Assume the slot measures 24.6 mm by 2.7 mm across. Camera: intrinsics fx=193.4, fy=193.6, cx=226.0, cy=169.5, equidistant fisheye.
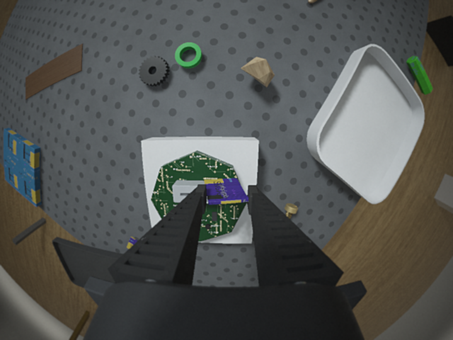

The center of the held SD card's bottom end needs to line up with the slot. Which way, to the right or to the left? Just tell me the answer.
Left
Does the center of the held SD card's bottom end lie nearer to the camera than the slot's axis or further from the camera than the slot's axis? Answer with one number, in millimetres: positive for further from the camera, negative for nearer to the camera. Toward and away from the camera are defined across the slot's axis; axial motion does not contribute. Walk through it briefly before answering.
Leading end at [220, 180], slot at [194, 194]
Gap along the axis ≈ 13.6 mm
Pushed straight in, it lands at [221, 174]
Its miss has a component of 27.0 px nearer to the camera
Scale that way ≈ 1.15 px/mm
Offset = 27.0 / 1.15 = 23.5 mm
So: -23.5
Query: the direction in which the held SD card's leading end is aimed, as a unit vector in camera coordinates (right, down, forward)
[-0.18, -0.35, 0.92]
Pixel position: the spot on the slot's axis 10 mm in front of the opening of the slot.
[192, 199]
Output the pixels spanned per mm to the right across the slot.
1.2
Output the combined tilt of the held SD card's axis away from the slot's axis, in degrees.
12°
